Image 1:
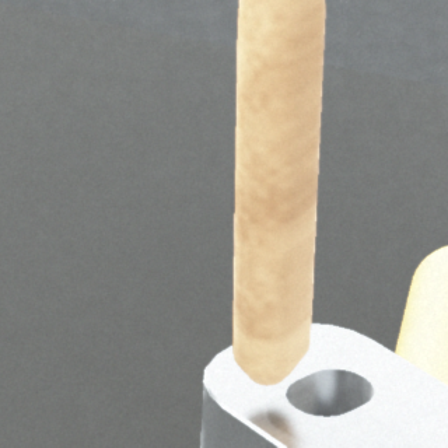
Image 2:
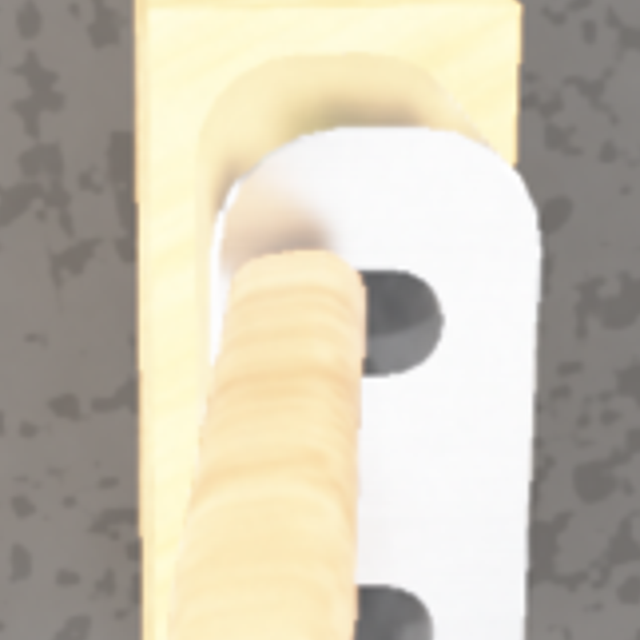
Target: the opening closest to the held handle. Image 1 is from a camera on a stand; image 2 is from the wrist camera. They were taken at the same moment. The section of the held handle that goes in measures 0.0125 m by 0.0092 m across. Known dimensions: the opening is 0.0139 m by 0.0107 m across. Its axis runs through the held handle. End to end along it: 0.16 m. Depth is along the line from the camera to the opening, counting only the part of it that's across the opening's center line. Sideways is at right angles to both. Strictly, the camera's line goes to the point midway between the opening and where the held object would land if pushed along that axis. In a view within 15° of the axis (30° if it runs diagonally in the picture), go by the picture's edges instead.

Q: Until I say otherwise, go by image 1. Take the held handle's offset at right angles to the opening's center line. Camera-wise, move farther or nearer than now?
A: Farther
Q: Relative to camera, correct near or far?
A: Far
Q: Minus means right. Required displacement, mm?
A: -8.9 mm
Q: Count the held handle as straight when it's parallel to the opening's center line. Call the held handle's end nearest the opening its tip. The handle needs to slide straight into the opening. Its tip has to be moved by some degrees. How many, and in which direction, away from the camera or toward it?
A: 9 degrees, toward the camera.
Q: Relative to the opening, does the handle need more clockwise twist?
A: Yes.
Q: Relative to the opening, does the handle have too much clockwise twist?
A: No.
